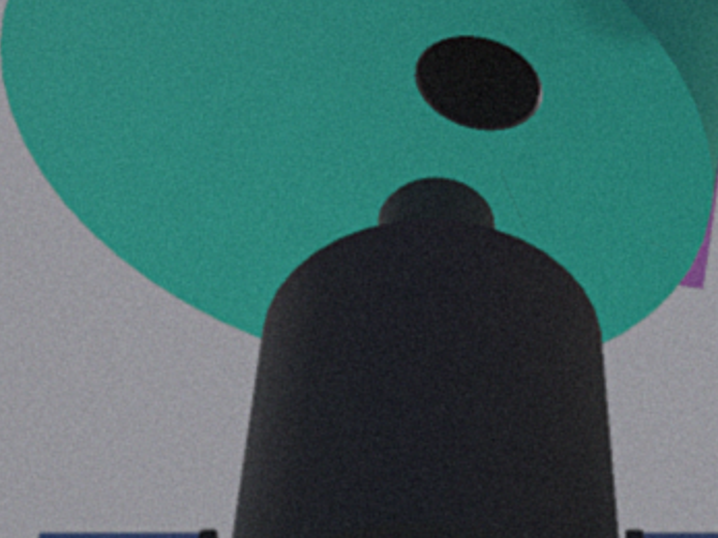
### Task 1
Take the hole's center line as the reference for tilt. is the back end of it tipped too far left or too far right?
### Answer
right

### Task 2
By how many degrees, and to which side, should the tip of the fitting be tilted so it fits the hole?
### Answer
9° to the right

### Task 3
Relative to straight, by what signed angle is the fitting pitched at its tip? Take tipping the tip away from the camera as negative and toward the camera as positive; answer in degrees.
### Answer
-13°
